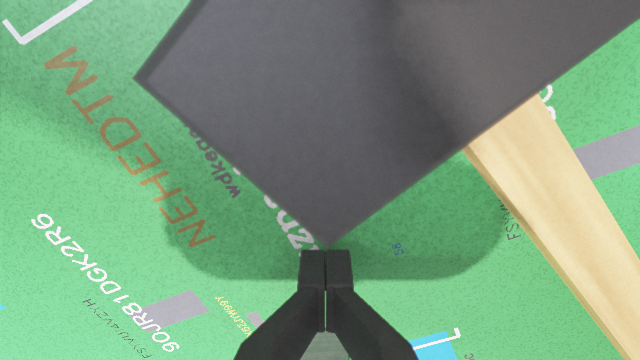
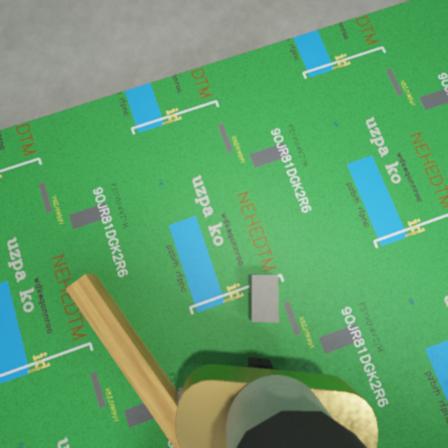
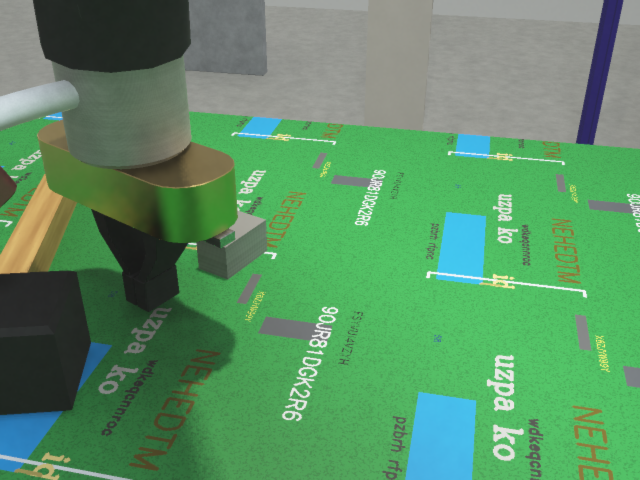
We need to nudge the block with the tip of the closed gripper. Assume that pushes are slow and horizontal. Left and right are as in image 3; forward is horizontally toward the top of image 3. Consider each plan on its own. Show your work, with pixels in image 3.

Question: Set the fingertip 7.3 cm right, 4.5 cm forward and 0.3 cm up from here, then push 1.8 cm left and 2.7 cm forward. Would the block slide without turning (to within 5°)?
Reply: Center of mass: (232, 243)
Path: (278, 254) to (253, 233)
Looking along the push, its line passes 1.9 cm right of the center of mass.
Pushing on the right turns it counterclockwise.
Answer: No.

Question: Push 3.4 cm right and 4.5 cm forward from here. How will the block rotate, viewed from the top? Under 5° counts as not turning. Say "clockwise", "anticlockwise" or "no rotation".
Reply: Center of mass: (232, 243)
Path: (153, 296) to (218, 257)
The line of the push goes through the center of mass.
That leaves almost no lever to turn it.
Answer: no rotation

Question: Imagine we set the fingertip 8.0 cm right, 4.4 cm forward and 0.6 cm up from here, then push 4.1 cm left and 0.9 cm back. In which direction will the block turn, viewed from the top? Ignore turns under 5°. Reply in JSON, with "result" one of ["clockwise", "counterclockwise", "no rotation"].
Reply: Center of mass: (232, 243)
Path: (288, 250) to (224, 258)
Looking along the push, its line passes 2.0 cm left of the center of mass.
Pushing on the left turns it clockwise.
Answer: {"result": "clockwise"}

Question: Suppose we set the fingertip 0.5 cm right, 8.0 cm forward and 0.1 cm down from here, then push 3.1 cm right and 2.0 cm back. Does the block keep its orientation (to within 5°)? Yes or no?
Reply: Center of mass: (232, 243)
Path: (183, 231) to (225, 246)
The line of the push goes through the center of mass.
That leaves almost no lever to turn it.
Answer: Yes

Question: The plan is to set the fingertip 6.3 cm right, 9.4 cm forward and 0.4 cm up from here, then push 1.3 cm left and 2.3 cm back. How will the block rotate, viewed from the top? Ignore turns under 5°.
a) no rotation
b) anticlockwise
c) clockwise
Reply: Center of mass: (232, 243)
Path: (267, 216) to (246, 232)
The line of the push goes through the center of mass.
That leaves almost no lever to turn it.
Answer: a

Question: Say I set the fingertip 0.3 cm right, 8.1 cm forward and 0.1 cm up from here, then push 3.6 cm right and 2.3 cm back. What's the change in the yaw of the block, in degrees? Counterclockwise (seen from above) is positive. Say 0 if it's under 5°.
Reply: Center of mass: (232, 243)
Path: (180, 228) to (228, 245)
The line of the push goes through the center of mass.
That leaves almost no lever to turn it.
Answer: 0

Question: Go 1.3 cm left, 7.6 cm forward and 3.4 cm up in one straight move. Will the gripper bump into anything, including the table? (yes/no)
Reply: Path of the gripper's tip: (153, 296) to (150, 189)
Height above the table: 0.9 cm to 4.3 cm
Nothing is in the way.
Answer: no

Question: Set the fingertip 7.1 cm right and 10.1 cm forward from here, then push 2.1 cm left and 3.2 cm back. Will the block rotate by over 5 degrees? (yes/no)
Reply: Center of mass: (232, 243)
Path: (279, 216) to (246, 238)
The line of the push goes through the center of mass.
That leaves almost no lever to turn it.
Answer: no
